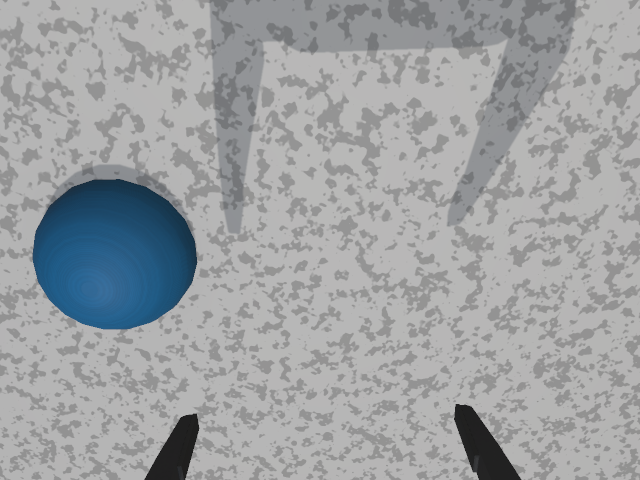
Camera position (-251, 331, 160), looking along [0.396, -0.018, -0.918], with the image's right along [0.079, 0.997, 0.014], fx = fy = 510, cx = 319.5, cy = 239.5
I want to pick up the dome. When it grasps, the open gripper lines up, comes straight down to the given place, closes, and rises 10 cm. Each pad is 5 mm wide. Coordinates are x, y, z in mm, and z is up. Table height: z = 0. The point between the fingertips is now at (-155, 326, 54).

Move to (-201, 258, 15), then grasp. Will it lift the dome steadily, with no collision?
No.
